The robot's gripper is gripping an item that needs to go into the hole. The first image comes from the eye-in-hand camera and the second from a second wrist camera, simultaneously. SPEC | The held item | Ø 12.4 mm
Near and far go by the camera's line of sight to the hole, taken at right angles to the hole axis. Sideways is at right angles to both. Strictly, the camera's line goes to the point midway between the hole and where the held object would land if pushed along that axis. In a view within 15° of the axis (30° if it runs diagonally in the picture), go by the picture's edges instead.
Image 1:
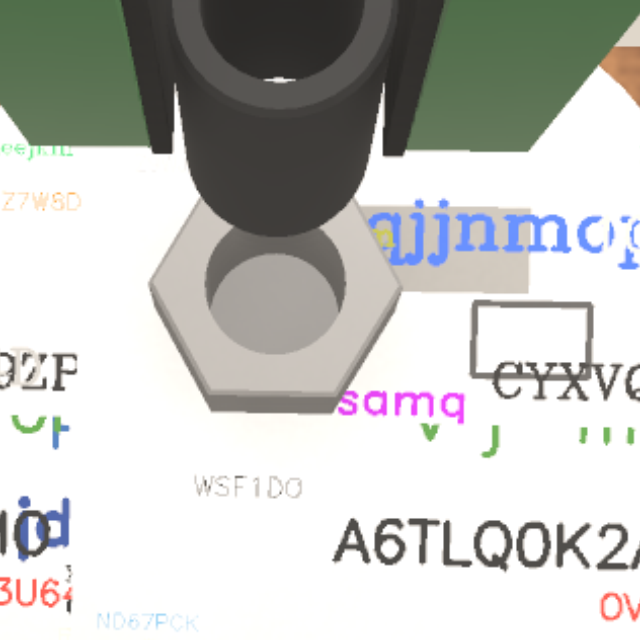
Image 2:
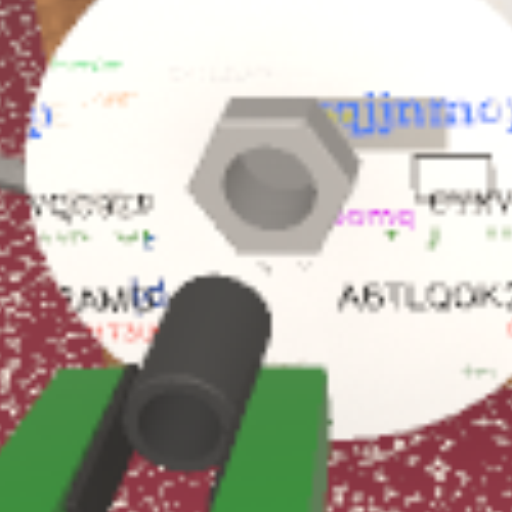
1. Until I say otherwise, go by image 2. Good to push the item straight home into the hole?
Yes. It's lined up and straight, so push it straight in.
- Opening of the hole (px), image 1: (275, 283)
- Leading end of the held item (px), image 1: (277, 144)
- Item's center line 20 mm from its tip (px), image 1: (281, 15)
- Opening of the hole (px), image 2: (269, 189)
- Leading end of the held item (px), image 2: (219, 321)
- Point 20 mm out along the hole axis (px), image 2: (244, 257)
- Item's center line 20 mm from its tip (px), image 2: (184, 415)
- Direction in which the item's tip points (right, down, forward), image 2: [-0.02, -0.52, 0.86]
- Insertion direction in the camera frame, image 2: [-0.02, -0.52, 0.86]
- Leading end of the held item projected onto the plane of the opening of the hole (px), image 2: (268, 189)
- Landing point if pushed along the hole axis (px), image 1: (273, 283)
